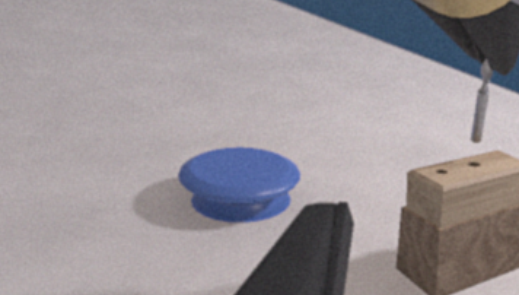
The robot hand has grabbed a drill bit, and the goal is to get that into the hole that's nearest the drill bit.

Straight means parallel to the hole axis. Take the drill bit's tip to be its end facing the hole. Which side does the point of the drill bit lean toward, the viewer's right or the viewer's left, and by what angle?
The viewer's left, 4°

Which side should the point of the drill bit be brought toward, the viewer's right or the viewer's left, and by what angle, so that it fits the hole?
The viewer's right, 4°

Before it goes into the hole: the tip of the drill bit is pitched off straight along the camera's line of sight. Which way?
Away from the lens

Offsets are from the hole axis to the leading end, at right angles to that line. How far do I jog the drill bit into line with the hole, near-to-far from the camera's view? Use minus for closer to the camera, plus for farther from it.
-5 mm

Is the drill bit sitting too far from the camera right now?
Yes

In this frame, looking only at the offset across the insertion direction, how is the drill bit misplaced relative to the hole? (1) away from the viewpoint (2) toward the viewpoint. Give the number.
1
